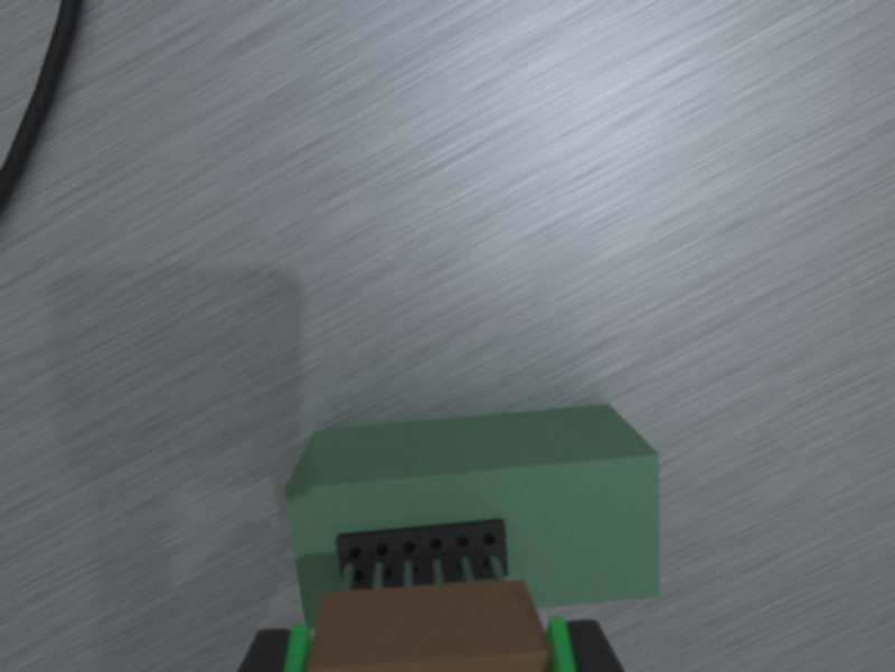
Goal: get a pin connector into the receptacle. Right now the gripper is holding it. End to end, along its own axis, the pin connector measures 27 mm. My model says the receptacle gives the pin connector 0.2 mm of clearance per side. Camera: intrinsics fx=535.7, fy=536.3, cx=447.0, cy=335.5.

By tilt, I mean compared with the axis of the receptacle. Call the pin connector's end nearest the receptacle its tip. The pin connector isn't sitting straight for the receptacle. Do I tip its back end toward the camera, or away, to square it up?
Away
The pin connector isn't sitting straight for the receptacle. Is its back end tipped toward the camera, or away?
Toward
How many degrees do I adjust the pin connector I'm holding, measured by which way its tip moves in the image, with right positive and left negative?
3°
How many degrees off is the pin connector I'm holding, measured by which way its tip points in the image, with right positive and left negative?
-3°
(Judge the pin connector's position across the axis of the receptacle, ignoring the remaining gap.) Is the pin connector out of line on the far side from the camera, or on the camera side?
On the camera side, 1.0 mm.
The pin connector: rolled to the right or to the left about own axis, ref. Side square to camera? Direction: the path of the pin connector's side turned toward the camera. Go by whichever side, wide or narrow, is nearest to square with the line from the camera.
Right
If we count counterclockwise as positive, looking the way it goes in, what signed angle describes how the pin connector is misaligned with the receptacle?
-5°
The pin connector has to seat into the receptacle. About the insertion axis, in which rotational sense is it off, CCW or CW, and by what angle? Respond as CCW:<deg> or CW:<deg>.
CW:5
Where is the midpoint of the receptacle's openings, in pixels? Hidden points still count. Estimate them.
(423, 559)
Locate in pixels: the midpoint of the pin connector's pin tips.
(422, 578)
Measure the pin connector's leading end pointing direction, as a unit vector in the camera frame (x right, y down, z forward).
[-0.10, -0.14, 0.99]
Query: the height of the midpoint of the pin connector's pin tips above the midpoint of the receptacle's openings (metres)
0.0071
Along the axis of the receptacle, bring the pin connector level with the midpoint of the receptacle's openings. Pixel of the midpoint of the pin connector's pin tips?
(422, 554)
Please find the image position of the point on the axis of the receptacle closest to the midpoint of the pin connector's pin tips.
(423, 583)
